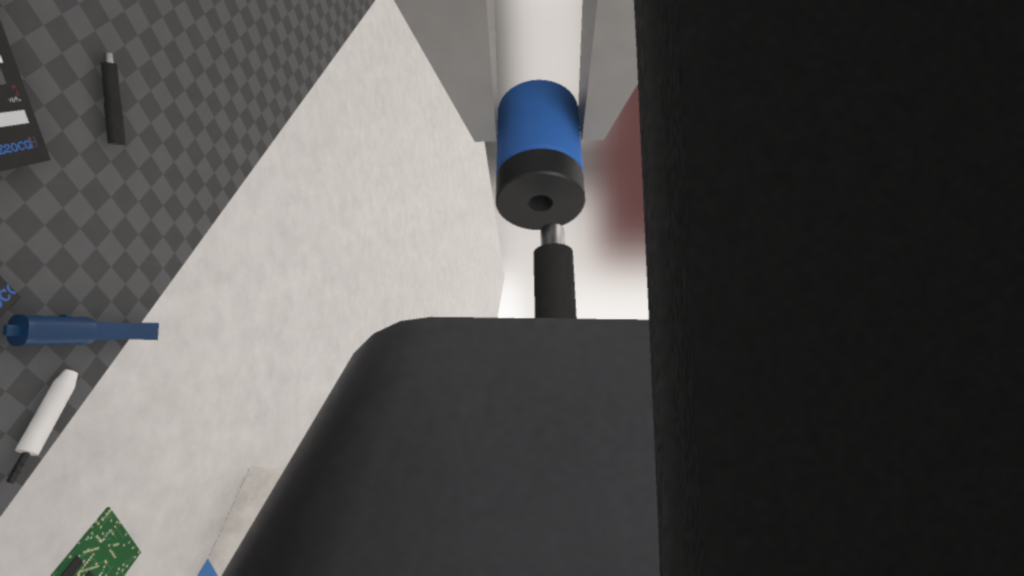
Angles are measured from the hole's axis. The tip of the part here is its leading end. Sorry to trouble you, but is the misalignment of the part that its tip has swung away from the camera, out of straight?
No
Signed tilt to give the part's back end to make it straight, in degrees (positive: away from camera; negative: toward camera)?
-6°
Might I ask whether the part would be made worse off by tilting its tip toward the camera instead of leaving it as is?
Yes
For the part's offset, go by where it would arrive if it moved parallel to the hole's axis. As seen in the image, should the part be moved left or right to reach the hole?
Left
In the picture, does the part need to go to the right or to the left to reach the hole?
It needs to go to the left.
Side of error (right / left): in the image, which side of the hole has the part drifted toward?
Right
